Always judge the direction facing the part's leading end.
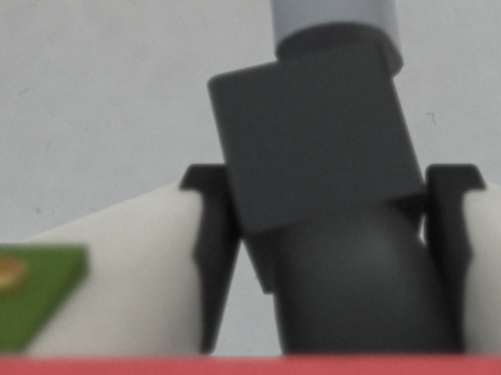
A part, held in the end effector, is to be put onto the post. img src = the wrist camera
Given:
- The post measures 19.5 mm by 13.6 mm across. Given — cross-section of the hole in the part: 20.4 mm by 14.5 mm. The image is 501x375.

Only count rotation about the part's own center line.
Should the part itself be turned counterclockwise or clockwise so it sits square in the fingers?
counterclockwise
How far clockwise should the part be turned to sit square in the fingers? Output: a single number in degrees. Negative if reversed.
-1.6
